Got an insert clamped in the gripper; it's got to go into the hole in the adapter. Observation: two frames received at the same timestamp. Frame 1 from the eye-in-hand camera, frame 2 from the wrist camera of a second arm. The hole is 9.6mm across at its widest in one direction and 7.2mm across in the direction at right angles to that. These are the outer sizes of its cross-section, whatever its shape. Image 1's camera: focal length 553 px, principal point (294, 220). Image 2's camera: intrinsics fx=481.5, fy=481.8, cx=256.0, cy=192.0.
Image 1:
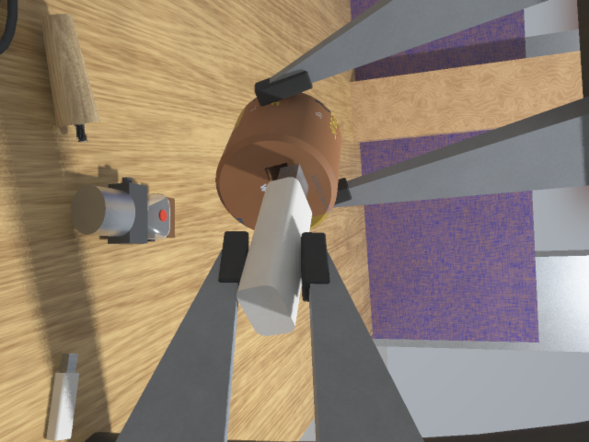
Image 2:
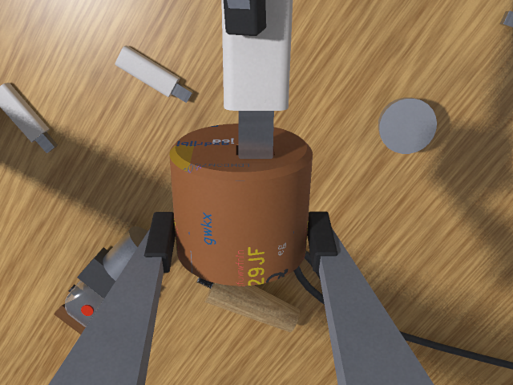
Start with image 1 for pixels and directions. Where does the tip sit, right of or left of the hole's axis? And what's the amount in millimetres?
Right, 4 mm
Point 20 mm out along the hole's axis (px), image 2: (255, 72)
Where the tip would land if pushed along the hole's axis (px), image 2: (255, 156)
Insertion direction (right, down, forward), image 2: [-0.01, 0.89, 0.45]
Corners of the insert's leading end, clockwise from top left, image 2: (239, 150), (270, 149), (271, 158), (239, 158)

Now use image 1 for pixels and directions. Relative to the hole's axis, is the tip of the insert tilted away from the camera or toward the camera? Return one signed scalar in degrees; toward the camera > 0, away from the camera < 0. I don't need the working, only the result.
0.1

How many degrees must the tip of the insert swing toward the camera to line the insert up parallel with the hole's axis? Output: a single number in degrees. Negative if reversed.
-0.1
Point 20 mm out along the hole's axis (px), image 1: (271, 218)

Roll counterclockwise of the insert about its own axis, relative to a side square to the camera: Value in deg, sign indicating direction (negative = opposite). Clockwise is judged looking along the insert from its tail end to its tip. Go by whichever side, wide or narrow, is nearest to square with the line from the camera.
29.9
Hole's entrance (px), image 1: (281, 179)
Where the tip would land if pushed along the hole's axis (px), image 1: (294, 175)

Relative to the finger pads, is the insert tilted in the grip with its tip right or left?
Right
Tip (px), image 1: (294, 176)
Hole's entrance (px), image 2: (254, 149)
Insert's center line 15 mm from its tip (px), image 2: (256, 95)
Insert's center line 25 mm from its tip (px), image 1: (283, 227)

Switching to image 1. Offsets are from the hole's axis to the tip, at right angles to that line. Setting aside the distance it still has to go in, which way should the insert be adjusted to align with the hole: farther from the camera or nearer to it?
Farther

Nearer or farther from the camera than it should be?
nearer
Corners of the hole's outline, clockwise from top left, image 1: (264, 168), (286, 163), (297, 189), (275, 194)
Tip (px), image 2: (255, 154)

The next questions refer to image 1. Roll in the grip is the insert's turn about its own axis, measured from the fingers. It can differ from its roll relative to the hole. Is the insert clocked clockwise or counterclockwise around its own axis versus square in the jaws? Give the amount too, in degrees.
Counterclockwise, 21.8 degrees
